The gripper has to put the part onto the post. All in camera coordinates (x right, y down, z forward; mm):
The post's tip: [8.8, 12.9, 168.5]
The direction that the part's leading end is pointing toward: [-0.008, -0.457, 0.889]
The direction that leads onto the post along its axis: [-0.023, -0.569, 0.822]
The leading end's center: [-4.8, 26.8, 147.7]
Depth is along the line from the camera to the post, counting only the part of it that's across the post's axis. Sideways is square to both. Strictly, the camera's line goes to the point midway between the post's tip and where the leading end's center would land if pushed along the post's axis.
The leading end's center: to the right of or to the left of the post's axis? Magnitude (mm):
Left, 14.2 mm

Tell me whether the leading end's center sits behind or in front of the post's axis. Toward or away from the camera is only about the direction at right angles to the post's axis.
In front

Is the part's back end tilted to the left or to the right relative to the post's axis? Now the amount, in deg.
Left, 1°

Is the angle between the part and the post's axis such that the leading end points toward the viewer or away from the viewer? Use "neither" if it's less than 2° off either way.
Away
